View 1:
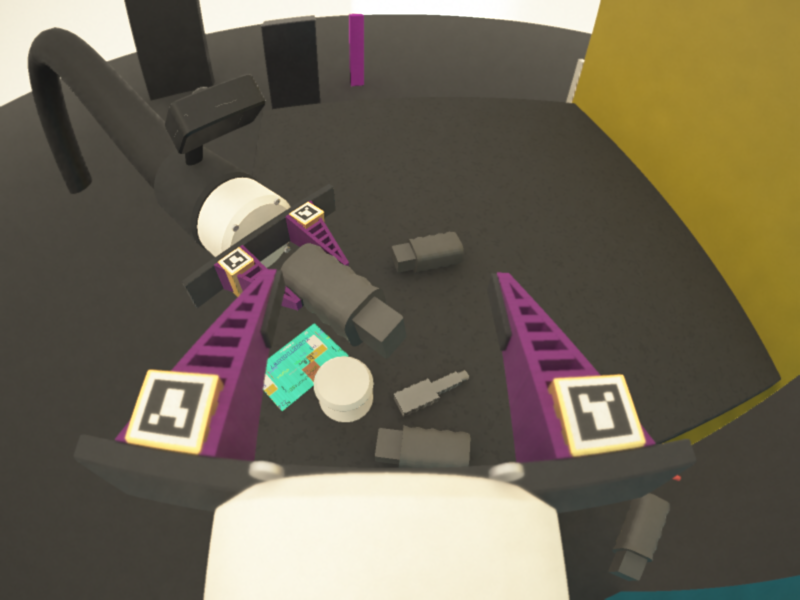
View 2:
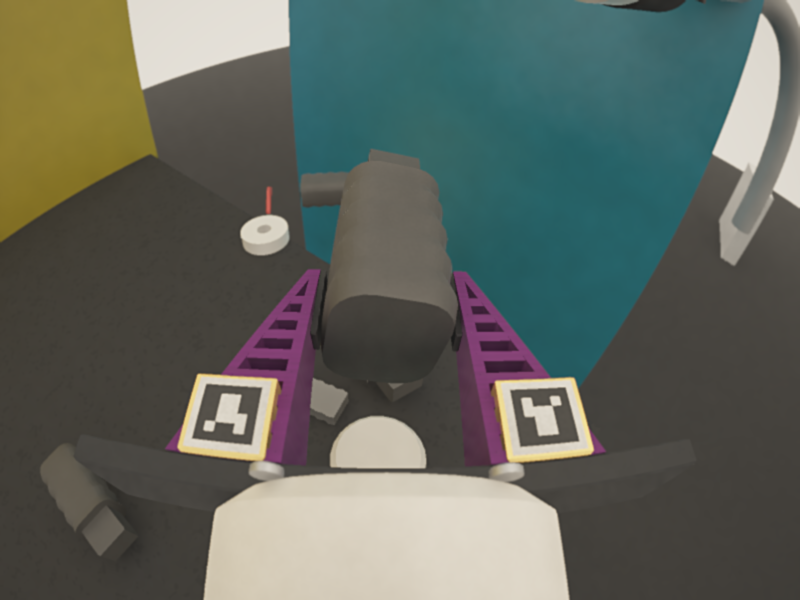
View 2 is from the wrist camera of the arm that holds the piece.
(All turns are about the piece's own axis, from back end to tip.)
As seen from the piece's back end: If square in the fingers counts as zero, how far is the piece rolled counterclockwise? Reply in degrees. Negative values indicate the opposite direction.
-12
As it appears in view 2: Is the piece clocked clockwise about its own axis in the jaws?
yes
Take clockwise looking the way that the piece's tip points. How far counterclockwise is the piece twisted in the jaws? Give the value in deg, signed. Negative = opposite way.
-12
